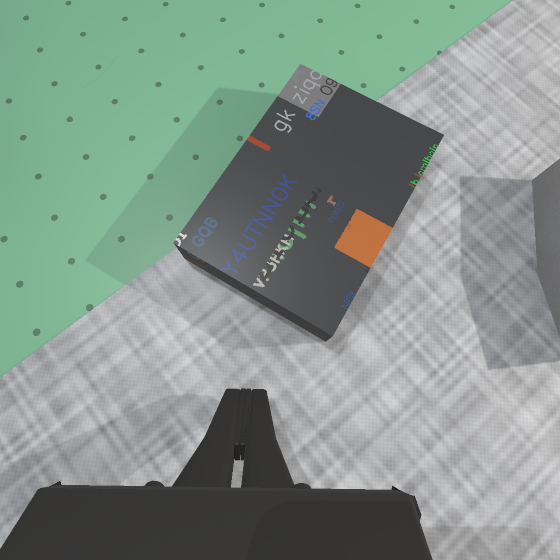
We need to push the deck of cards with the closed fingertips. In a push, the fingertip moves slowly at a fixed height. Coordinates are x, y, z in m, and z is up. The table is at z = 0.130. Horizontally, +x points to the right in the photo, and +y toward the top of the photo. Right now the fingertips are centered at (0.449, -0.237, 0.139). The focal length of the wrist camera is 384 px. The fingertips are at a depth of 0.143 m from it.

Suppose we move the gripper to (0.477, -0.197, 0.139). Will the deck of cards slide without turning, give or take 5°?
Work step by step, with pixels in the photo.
The push goes from (246, 395) to (319, 291).
In the photo, it goes mostly up.
The center of mass is at (312, 197).
The push's line passes right of the center of mass.
Pushing up, right of the center of mass, turns it counterclockwise.
Answer: No.

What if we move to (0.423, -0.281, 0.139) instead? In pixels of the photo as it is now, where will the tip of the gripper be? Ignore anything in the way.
(168, 531)

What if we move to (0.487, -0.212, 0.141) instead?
(345, 326)
